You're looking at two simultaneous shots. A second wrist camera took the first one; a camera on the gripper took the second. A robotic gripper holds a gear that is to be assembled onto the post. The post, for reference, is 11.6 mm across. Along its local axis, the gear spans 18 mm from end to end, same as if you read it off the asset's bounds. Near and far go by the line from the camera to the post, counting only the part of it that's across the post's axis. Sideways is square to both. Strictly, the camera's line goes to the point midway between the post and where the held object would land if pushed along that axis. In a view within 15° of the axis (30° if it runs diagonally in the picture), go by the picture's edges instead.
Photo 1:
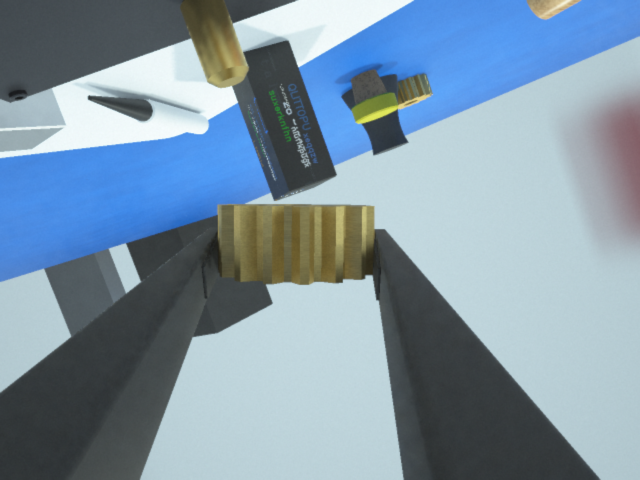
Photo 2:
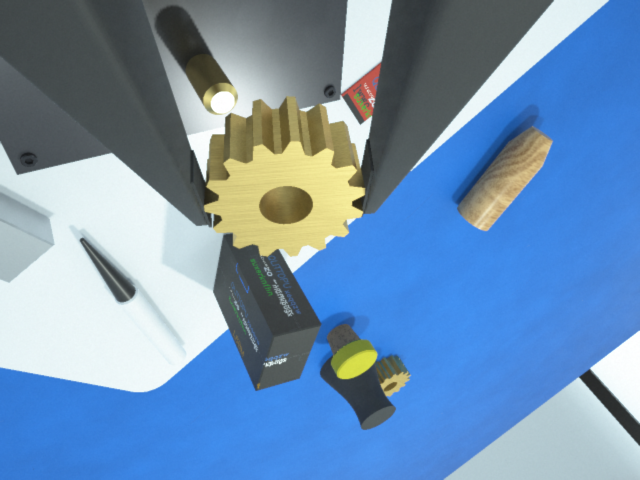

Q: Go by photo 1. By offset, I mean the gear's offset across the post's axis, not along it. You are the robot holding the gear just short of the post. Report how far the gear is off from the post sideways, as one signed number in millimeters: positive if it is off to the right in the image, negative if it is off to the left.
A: +5.3 mm

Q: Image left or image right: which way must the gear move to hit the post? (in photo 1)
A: Image left

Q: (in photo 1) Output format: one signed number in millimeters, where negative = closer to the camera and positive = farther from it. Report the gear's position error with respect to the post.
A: -1.9

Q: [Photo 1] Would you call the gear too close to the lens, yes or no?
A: Yes

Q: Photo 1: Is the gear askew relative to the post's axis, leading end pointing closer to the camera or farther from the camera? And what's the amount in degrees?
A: Closer, 2.3 degrees

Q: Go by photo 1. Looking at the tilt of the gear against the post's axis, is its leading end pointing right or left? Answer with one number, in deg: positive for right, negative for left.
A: 20.2

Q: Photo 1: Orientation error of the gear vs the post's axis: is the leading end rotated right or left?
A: Right
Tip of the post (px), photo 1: (230, 82)
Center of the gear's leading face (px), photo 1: (296, 205)
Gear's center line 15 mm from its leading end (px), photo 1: (296, 260)
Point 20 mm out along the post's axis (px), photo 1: (256, 153)
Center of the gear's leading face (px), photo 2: (282, 160)
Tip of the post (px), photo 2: (222, 102)
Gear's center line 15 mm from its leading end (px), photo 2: (285, 197)
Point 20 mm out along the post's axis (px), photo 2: (244, 136)
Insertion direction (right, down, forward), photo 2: [-0.44, -0.67, 0.60]
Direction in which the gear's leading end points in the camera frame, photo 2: [-0.10, -0.75, 0.65]
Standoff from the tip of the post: 36.6 mm
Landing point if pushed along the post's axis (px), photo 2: (238, 94)
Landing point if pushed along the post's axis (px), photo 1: (248, 74)
